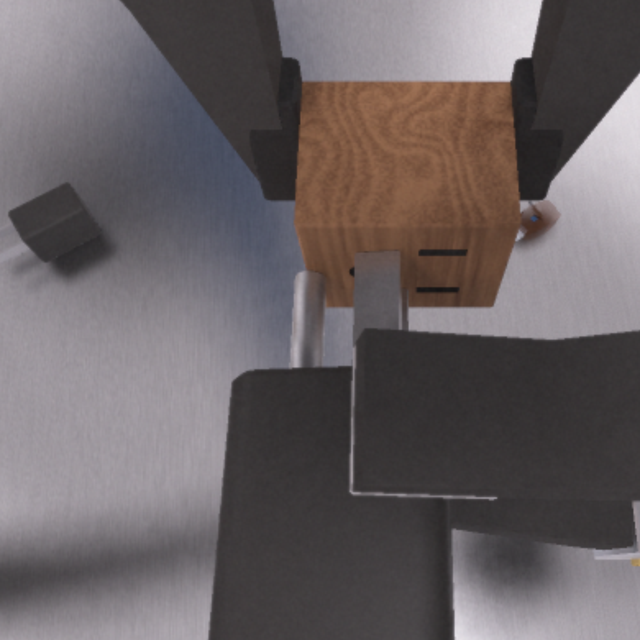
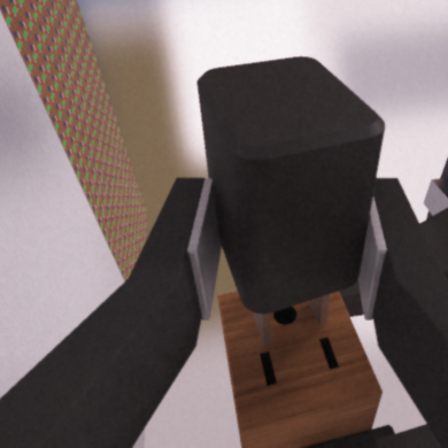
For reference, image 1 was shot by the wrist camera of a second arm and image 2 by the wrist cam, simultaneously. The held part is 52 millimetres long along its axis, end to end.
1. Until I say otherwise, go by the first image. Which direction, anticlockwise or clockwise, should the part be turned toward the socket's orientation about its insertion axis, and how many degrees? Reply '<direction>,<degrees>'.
clockwise,6
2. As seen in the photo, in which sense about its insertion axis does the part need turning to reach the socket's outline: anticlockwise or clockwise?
clockwise
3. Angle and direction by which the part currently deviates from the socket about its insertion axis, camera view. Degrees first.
6° counterclockwise
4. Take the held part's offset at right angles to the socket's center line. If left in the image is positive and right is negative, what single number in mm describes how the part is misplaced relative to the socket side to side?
+8 mm
